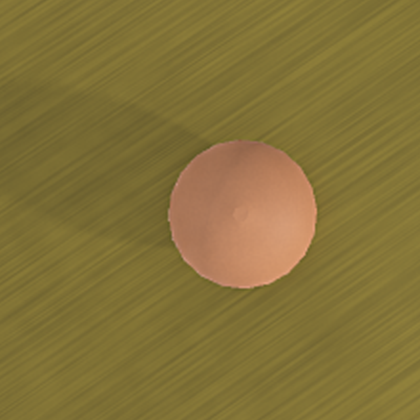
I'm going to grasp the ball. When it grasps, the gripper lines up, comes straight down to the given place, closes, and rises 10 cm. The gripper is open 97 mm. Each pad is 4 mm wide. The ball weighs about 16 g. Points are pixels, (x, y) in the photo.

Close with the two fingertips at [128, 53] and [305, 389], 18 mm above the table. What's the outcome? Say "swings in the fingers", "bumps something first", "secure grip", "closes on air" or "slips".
secure grip
